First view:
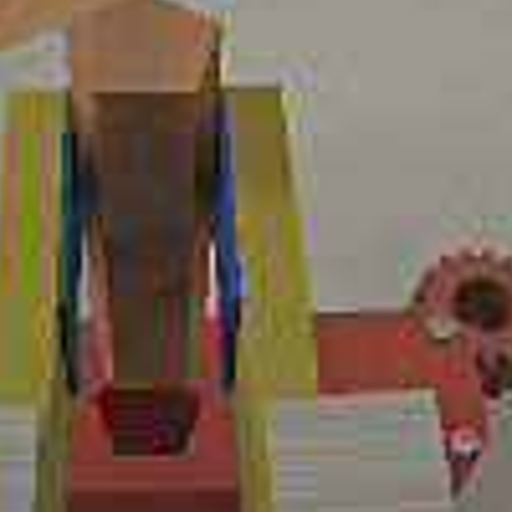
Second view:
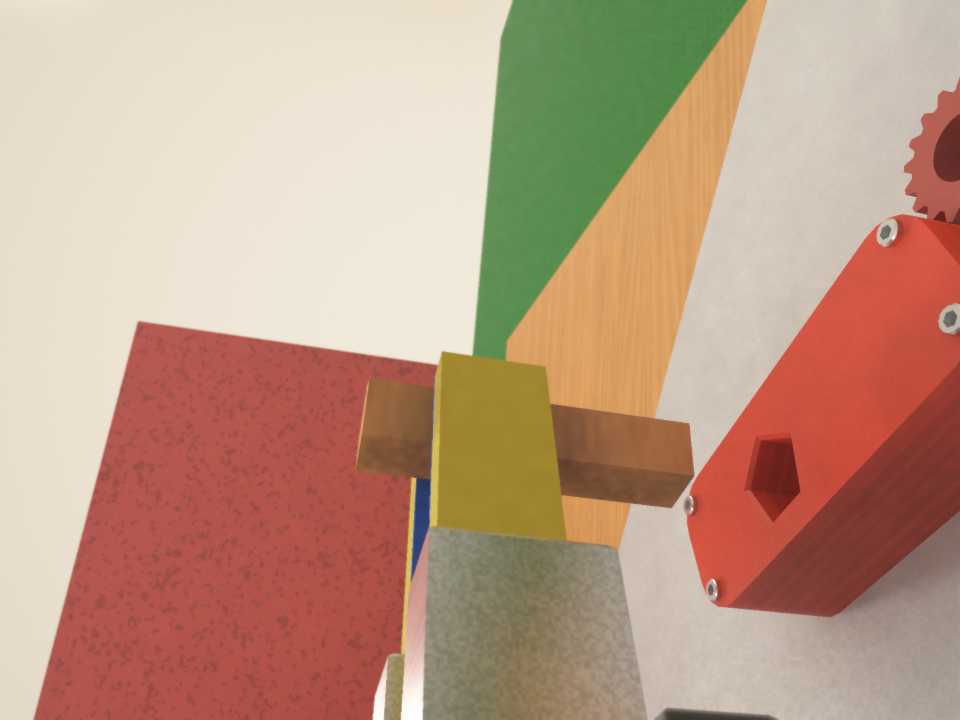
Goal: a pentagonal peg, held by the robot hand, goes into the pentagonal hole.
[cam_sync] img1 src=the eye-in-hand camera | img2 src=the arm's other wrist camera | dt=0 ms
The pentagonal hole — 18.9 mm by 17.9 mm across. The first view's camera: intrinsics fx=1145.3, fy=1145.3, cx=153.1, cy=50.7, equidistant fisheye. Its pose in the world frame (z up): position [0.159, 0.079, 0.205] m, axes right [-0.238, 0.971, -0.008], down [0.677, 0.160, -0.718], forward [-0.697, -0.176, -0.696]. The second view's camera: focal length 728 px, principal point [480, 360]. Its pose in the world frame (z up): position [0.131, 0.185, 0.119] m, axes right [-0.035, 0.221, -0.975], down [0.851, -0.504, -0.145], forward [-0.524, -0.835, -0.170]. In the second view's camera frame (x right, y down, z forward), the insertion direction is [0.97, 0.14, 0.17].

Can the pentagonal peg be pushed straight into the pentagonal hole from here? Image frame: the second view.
Yes. It's lined up and straight, so push it straight in.
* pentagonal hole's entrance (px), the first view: [150, 411]
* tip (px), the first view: [149, 345]
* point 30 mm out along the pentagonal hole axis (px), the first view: [148, 319]
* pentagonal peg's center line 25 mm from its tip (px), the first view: [147, 252]
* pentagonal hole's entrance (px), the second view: [771, 475]
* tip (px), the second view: [674, 462]
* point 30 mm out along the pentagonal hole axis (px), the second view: [640, 458]
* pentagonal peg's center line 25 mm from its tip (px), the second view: [561, 447]
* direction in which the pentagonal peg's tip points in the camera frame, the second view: [0.97, 0.14, 0.17]
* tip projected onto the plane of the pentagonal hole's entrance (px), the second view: [771, 474]
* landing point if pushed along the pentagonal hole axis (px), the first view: [151, 411]

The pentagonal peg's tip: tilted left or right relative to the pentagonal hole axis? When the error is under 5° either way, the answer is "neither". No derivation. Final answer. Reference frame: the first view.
neither
